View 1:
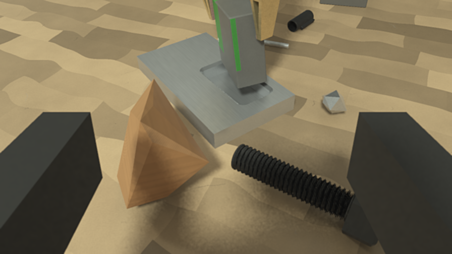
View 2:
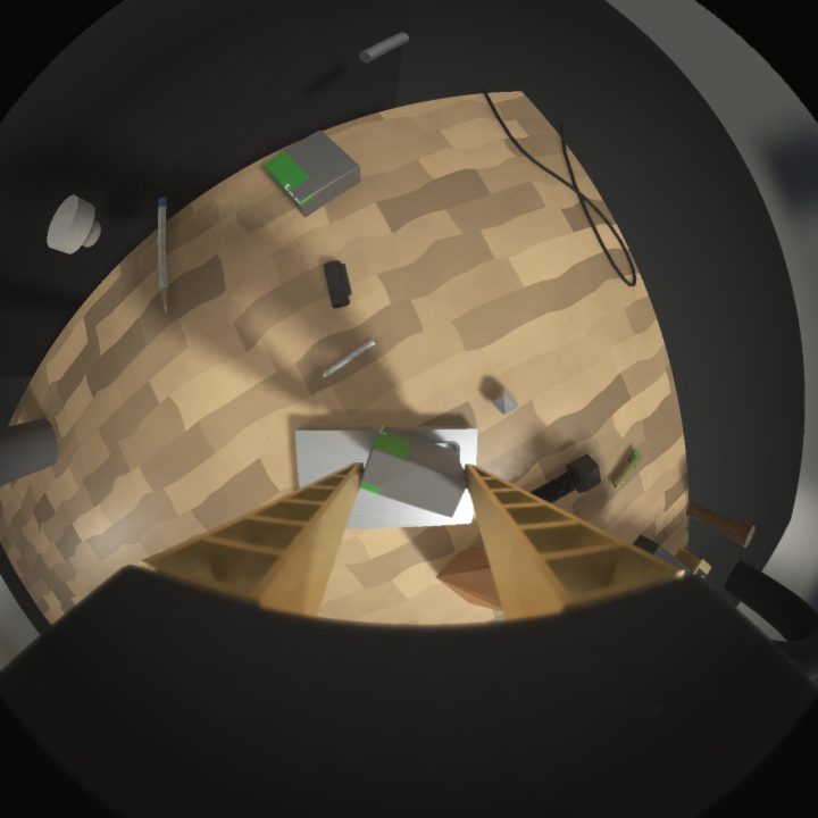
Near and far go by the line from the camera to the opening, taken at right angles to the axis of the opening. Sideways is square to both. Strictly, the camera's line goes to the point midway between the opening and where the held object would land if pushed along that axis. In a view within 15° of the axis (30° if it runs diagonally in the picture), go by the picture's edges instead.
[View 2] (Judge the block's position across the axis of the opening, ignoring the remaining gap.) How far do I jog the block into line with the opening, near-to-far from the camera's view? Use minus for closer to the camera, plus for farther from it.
+8 mm

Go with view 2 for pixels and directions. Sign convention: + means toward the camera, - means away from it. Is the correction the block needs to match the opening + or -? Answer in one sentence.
The correction is -.

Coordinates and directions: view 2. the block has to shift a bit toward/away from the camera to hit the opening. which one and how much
away, 8 mm

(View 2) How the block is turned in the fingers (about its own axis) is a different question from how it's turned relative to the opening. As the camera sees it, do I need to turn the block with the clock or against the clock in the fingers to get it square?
against

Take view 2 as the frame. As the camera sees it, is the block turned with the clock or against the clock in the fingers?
with

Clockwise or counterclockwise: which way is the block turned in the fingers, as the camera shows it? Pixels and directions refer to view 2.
clockwise

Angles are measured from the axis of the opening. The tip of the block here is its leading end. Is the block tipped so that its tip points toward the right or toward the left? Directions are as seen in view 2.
Its tip points toward the right.

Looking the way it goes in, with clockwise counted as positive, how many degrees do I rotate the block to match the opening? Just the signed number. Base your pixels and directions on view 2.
-19

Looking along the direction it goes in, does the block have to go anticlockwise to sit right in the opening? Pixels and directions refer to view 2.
Yes

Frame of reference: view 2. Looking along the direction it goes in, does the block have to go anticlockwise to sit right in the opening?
Yes
